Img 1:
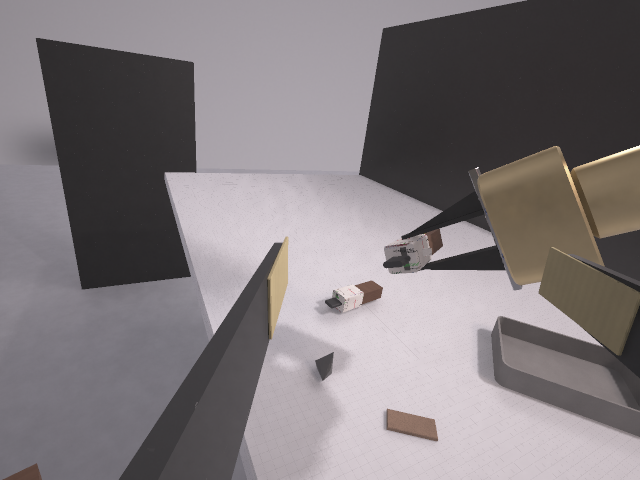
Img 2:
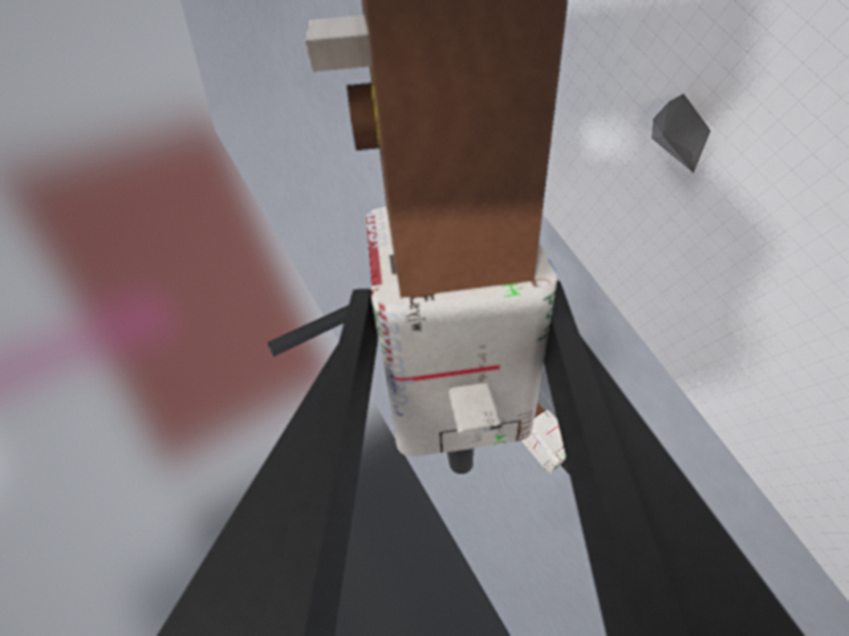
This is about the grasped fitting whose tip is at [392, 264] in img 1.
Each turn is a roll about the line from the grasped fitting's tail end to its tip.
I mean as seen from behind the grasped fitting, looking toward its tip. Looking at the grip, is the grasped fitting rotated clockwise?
no

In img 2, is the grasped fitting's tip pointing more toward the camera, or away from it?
away

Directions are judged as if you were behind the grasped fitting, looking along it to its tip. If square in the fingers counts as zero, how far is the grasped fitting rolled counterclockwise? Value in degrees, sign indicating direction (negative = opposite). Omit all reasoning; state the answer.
9

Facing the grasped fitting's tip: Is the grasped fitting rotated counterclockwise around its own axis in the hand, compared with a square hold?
no
